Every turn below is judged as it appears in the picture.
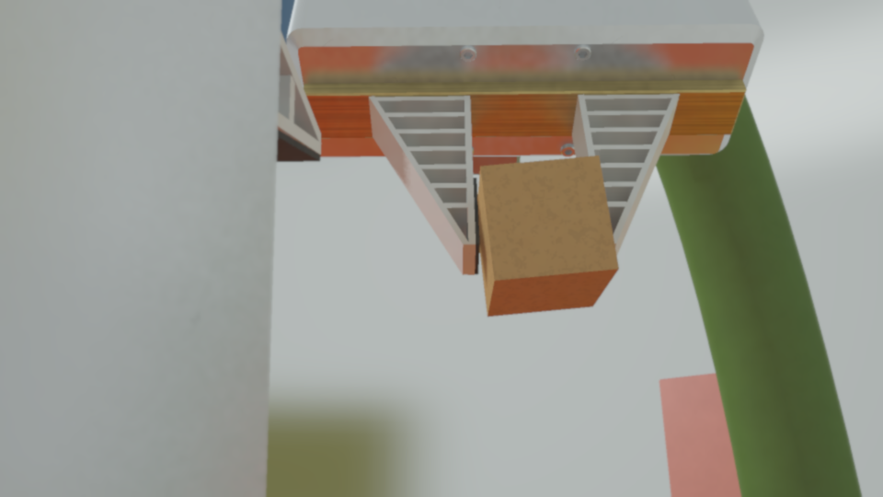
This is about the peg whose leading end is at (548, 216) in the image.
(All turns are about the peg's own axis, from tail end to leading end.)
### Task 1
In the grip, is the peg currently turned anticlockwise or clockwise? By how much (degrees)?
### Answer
Anticlockwise, 5°

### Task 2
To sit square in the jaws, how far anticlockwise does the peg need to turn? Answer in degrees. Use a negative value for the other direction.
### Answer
-5
